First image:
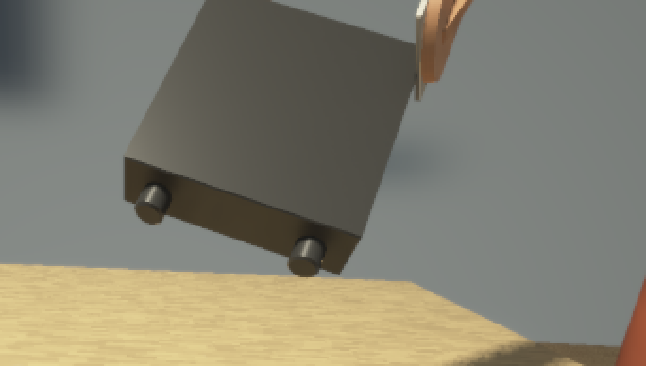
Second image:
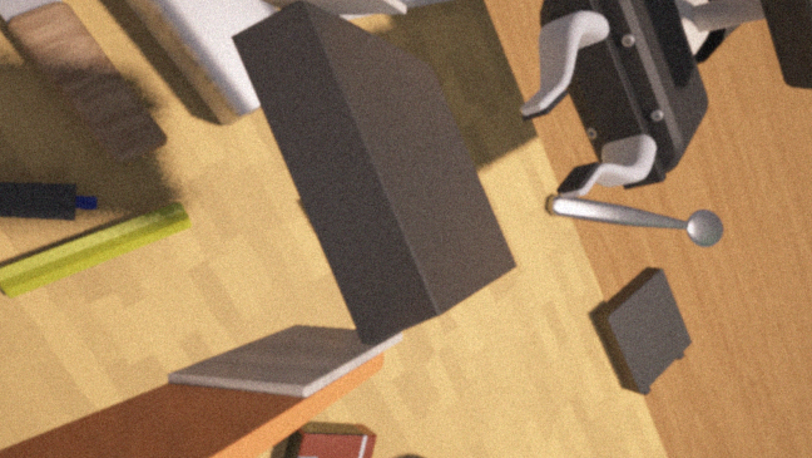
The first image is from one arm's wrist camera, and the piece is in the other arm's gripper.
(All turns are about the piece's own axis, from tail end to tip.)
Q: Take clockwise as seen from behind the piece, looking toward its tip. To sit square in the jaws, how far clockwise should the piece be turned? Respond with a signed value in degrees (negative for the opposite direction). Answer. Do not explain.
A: +25.3

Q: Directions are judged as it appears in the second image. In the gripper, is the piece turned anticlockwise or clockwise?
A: anticlockwise

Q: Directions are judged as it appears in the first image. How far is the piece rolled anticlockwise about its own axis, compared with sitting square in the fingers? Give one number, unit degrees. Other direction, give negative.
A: -25.3

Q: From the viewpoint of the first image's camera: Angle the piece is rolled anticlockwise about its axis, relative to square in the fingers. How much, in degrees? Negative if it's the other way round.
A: -25.3
